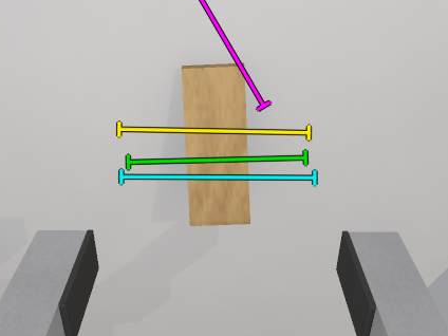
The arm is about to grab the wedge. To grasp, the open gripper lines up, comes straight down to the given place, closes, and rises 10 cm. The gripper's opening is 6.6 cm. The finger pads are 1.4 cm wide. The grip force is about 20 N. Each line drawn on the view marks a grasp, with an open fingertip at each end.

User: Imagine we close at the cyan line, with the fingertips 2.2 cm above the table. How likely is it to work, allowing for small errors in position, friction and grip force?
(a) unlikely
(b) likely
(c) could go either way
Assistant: a
